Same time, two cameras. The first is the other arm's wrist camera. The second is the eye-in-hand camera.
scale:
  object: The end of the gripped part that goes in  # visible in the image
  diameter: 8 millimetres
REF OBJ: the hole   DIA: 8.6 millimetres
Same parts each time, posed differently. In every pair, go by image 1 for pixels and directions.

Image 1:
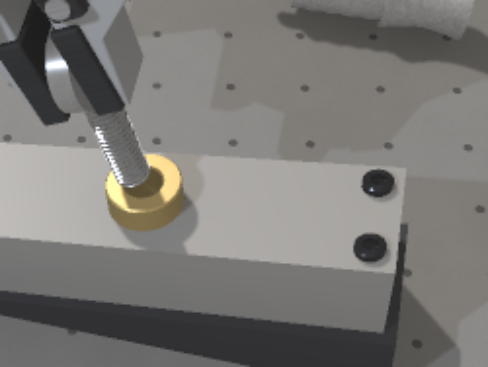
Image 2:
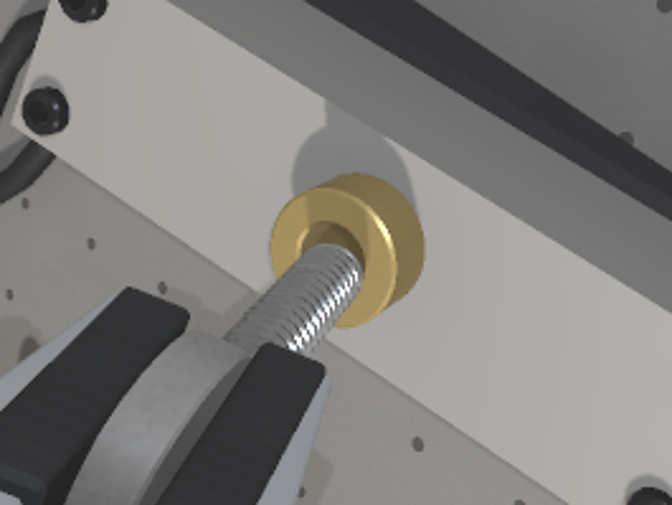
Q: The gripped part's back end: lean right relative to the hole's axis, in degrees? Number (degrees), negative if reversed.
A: -12
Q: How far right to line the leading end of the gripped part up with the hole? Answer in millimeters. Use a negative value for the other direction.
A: 1.9
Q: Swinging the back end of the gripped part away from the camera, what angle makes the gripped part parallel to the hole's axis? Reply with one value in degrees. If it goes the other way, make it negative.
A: -4
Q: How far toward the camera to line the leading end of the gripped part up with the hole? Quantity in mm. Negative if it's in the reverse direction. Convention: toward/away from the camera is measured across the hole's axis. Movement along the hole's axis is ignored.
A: 0.3

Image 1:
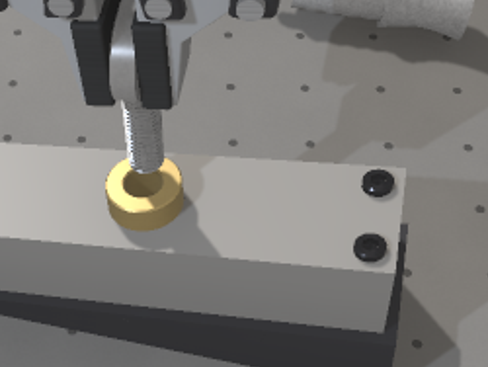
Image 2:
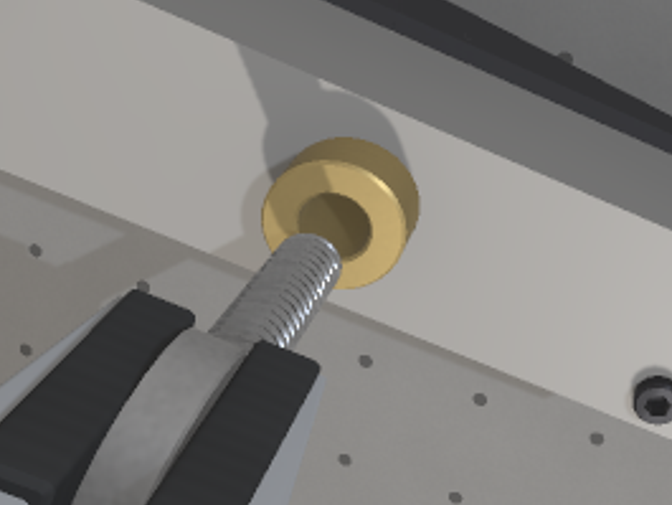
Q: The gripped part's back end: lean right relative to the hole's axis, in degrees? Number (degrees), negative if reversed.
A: 1
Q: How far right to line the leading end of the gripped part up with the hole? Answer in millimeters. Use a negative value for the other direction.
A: -1.3
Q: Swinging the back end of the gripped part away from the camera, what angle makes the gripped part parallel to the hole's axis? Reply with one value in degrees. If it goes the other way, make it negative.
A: 2
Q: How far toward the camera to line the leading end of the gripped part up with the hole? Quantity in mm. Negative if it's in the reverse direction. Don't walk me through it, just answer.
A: 2.5

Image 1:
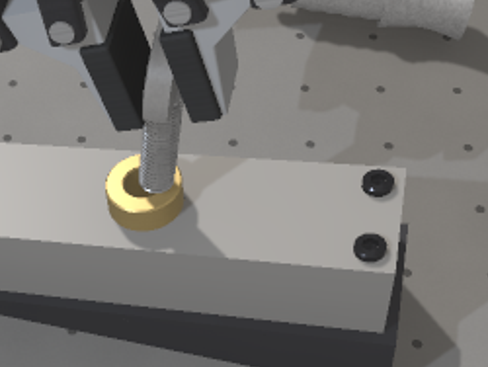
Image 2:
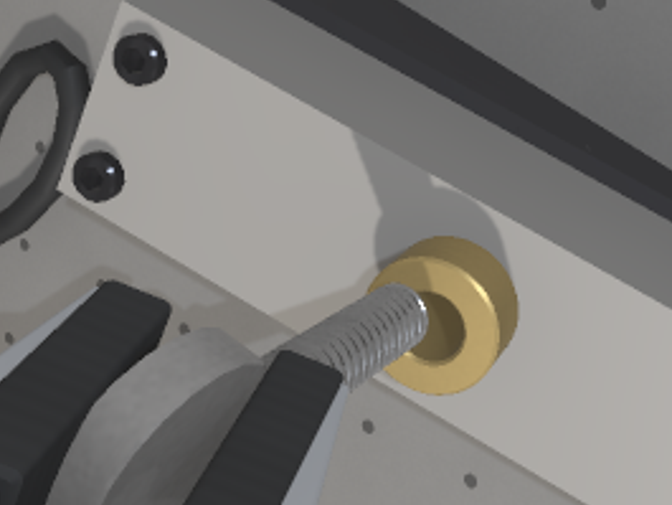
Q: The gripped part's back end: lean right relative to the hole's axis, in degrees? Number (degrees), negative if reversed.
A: 8
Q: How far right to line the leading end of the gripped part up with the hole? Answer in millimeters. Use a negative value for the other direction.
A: -2.9
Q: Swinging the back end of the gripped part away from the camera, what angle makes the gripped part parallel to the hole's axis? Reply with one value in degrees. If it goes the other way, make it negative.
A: 2
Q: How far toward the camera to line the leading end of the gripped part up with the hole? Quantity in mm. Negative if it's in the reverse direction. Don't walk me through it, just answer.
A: -1.8
